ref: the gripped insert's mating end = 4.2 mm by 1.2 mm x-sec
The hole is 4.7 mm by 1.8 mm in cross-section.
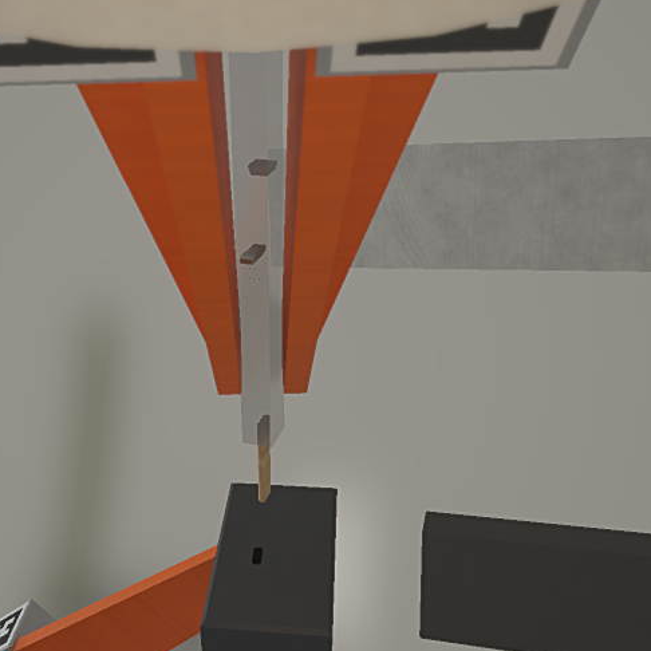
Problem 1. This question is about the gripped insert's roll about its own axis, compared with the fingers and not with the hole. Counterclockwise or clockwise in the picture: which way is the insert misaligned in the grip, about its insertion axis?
clockwise

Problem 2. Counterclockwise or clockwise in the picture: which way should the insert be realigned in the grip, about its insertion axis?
counterclockwise

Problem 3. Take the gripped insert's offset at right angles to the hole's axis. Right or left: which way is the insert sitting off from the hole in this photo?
right

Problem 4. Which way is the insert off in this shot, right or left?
It's off to the right.

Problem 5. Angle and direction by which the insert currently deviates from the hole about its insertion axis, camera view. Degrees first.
15° clockwise

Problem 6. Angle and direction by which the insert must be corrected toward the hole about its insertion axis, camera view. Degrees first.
15° counterclockwise

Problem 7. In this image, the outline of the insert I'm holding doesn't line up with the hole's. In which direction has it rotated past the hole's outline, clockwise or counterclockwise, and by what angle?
Clockwise, 15°.

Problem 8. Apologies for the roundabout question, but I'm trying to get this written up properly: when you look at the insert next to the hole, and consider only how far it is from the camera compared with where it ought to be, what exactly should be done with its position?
Move it closer to the camera

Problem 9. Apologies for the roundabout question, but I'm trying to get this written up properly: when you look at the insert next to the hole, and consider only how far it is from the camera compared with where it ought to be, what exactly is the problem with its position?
It's too far from the camera
